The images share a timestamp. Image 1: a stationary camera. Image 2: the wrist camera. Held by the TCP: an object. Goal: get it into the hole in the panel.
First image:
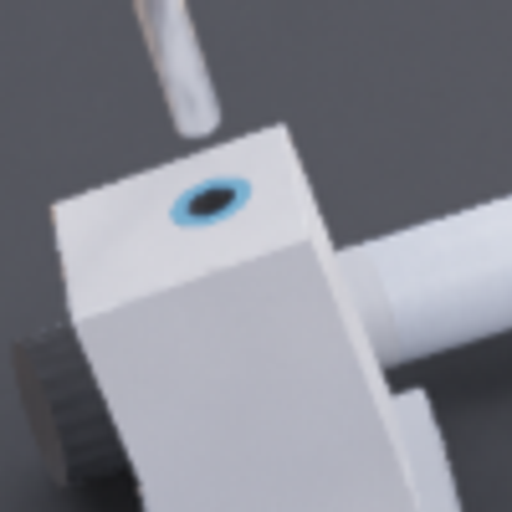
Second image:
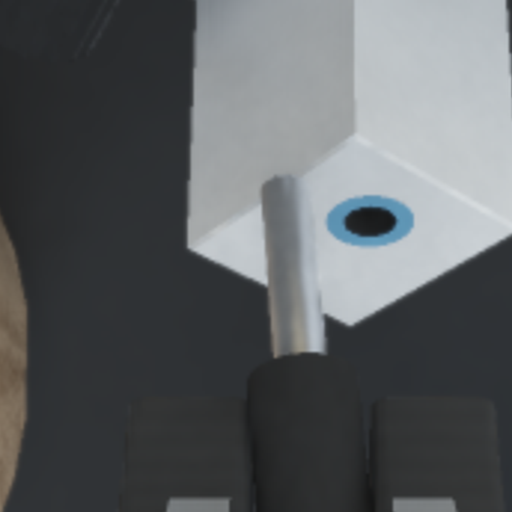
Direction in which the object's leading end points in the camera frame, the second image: [-0.08, -0.89, 0.45]
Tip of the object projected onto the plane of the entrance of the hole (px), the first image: (206, 141)
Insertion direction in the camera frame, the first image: [0.29, 0.72, 0.63]
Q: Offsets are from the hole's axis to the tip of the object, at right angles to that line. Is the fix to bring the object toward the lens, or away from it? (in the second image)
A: Away from the lens, 7.3 mm.
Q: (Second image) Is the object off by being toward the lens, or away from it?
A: Toward the lens, 7.3 mm.
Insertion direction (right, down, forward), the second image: [0.00, -0.89, 0.45]
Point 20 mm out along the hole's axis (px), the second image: (374, 433)
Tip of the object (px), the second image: (285, 184)
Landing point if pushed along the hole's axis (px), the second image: (285, 169)
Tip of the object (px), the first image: (200, 126)
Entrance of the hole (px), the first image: (211, 202)
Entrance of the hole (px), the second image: (370, 221)
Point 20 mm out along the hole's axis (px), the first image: (130, 3)
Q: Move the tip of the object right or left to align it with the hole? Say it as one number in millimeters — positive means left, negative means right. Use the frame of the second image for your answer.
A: -6.9
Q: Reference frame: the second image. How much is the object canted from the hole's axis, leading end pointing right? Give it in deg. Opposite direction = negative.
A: -5
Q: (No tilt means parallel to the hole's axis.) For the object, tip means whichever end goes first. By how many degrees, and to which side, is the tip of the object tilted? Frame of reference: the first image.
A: 3° to the left
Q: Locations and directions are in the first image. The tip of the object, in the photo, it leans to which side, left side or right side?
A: left
